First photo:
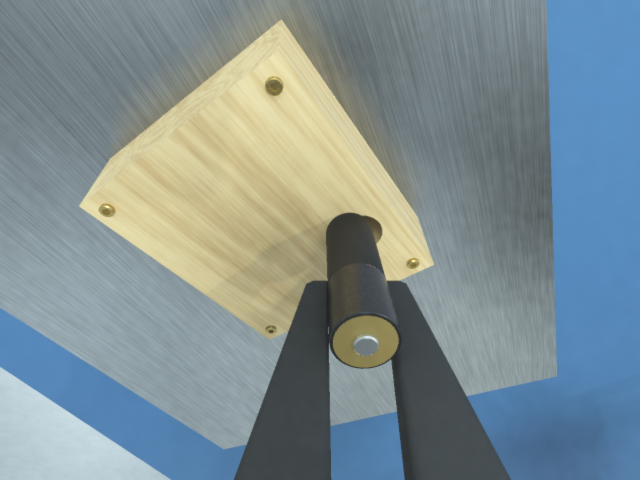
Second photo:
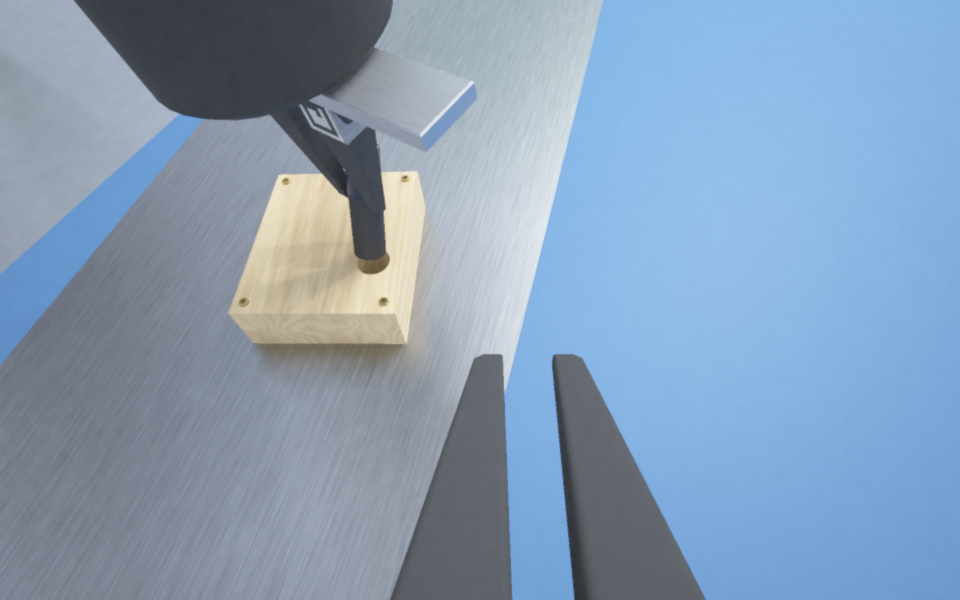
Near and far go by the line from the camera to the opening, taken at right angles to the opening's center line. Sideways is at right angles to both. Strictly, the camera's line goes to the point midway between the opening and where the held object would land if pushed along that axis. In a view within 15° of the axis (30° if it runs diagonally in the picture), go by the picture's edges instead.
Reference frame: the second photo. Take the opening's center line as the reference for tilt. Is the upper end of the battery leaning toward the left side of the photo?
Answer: No
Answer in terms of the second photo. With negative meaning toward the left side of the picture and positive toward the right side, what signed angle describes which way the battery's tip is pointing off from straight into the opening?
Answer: -13°
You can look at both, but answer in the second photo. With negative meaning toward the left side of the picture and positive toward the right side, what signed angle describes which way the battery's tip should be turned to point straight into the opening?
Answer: +13°
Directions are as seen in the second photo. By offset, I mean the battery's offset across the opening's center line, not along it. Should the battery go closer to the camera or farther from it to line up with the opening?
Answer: Closer
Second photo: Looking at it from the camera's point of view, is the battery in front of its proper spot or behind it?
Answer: behind
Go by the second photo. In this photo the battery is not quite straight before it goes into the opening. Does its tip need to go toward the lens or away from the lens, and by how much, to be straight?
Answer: Away from the lens, 10°
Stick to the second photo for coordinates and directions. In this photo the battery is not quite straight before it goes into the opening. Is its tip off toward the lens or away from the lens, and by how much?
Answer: Toward the lens, 10°
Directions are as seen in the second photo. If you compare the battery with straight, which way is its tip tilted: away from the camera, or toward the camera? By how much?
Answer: Toward the camera, 10 degrees
